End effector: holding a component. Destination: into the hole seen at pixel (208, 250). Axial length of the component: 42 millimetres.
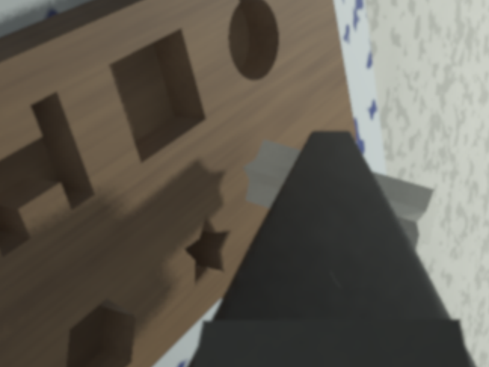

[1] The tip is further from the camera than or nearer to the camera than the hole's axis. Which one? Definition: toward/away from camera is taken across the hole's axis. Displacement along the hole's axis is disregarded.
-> further
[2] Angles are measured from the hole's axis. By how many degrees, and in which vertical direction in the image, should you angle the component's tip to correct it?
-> 8.5° down
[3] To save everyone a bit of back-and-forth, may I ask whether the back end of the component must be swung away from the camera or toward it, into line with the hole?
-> Toward
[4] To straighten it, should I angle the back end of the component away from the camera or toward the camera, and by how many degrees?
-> Toward the camera, 6.8 degrees
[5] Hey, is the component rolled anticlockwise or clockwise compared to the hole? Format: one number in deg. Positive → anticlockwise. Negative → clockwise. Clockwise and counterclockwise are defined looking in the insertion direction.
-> 0.0
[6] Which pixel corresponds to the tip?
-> (259, 170)
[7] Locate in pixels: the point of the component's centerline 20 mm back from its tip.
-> (334, 194)
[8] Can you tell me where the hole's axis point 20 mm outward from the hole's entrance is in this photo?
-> (278, 265)
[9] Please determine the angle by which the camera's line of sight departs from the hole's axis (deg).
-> 50.9 deg
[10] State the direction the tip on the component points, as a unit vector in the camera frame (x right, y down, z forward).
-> [-0.88, -0.26, 0.41]
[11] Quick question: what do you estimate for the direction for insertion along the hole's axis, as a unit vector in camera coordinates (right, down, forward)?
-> [-0.86, -0.10, 0.50]
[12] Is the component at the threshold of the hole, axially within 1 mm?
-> no
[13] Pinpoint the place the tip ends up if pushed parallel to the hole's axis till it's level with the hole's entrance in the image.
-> (234, 167)
